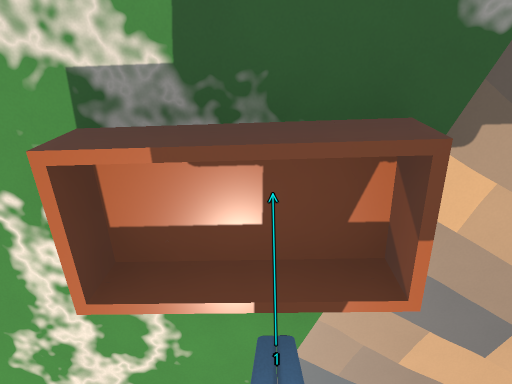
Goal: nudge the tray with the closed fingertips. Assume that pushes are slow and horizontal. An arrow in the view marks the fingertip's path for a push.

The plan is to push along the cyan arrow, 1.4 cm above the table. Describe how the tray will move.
It slides, and turns counterclockwise by about 15° (seen from above).

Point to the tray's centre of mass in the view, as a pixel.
(243, 212)
